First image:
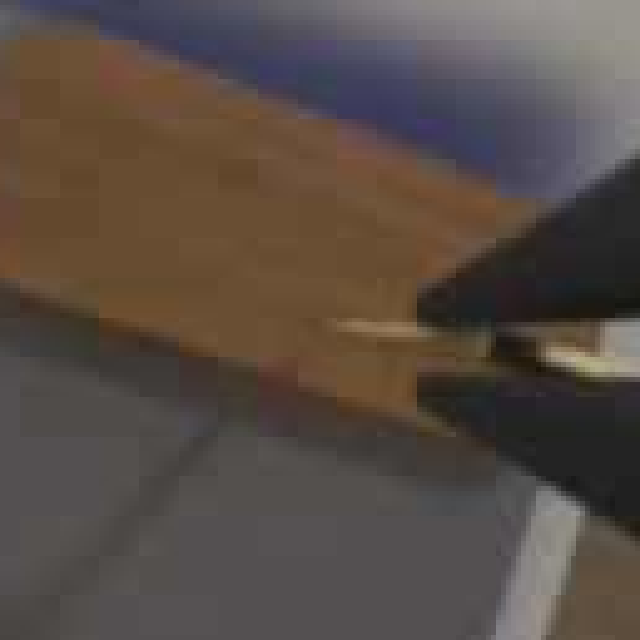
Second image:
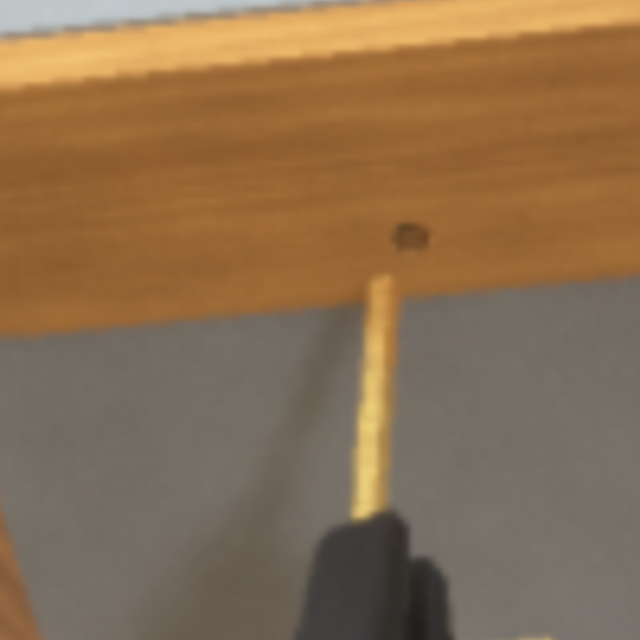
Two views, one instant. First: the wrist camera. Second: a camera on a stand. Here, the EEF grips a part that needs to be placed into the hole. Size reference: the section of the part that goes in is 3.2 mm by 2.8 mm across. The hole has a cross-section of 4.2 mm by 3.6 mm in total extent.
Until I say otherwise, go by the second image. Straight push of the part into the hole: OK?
Not yet. Swing the part's tail end 3 degrees towards the camera, pivoting on its tip. Turn it 4 degrees clockwise, as seen from its tail end. Move the part 2.4 mm right and 1.4 mm towards the camera. Then slide it straight in.
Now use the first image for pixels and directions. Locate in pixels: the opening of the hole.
[343, 333]
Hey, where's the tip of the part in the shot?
[335, 333]
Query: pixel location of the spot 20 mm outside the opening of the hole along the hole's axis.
[403, 330]
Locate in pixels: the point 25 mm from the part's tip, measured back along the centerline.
[404, 339]
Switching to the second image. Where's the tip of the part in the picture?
[384, 286]
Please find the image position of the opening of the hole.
[410, 239]
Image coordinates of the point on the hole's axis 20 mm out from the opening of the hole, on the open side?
[405, 374]
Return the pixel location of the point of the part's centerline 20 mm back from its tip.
[374, 432]
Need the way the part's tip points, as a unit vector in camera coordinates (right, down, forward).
[0.00, -0.72, 0.69]
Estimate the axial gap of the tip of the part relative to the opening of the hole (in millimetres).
5.5
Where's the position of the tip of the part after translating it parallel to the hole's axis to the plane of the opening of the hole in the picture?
[385, 249]
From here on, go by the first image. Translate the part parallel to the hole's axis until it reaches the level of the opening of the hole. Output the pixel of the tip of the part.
[321, 334]
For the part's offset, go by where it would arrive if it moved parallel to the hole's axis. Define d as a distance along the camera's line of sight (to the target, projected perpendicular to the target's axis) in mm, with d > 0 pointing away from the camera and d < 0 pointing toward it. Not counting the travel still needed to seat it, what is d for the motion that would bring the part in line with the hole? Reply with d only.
2.8
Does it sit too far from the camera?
No.
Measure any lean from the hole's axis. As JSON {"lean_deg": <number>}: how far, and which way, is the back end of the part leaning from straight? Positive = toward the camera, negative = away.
{"lean_deg": 3}
